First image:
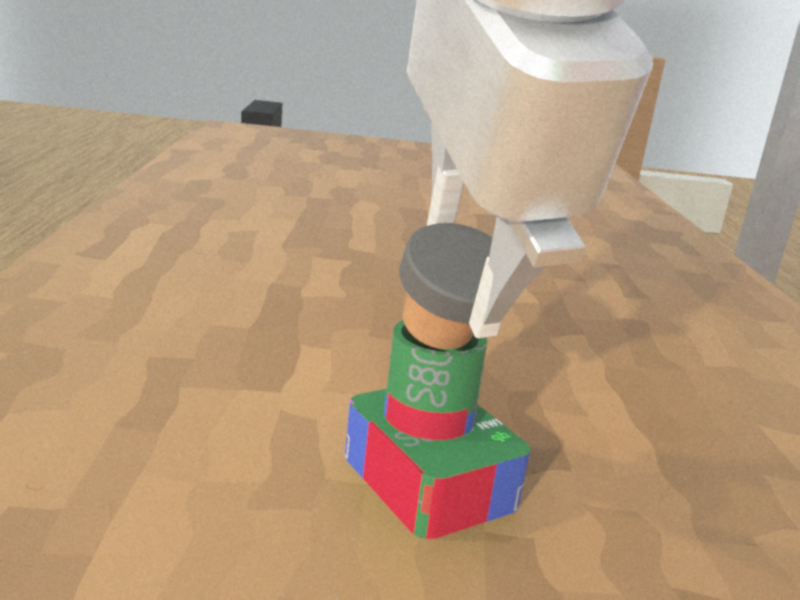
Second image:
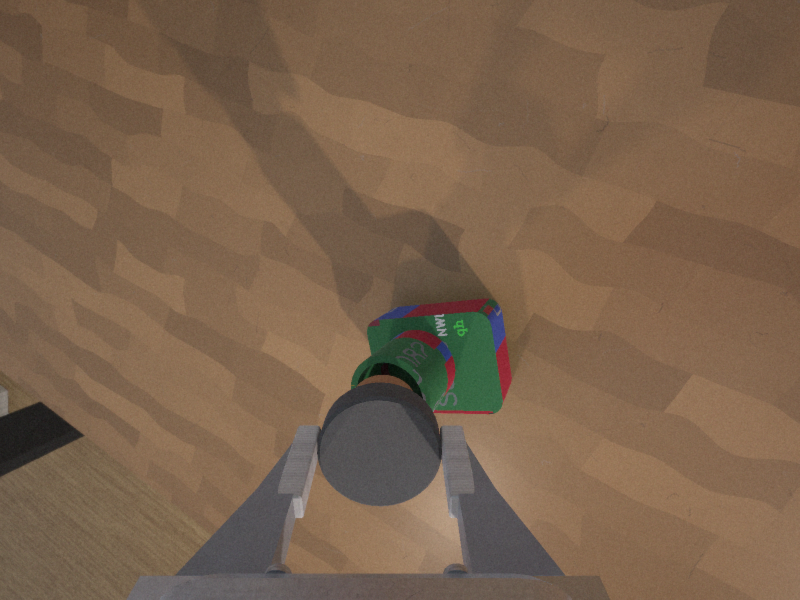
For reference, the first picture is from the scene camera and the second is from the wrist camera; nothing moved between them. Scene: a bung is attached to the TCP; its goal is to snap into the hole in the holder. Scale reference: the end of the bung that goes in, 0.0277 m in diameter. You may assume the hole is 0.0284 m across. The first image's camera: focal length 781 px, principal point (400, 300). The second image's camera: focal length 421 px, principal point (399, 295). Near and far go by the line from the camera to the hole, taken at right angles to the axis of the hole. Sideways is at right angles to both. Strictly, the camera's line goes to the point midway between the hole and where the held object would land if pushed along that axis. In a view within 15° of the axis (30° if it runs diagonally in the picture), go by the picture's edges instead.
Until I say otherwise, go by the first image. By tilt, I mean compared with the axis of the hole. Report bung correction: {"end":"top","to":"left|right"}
{"end":"top","to":"left"}

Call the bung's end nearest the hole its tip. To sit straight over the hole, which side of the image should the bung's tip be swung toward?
Right

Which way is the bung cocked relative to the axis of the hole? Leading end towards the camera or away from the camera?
away

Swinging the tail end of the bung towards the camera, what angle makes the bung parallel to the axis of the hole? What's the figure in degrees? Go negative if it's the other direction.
-21
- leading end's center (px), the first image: (438, 321)
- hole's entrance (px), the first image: (440, 334)
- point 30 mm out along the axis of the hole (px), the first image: (451, 255)
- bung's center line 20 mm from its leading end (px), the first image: (454, 281)
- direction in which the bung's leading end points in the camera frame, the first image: [-0.24, 0.70, 0.68]
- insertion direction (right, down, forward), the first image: [-0.11, 0.92, 0.37]
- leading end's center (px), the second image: (383, 406)
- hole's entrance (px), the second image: (389, 397)
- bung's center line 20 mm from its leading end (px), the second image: (380, 436)
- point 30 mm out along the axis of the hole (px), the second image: (350, 437)
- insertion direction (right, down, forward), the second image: [0.40, -0.22, 0.89]
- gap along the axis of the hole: 5 mm
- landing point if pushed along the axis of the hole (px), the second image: (388, 400)
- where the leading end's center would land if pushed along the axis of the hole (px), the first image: (436, 335)
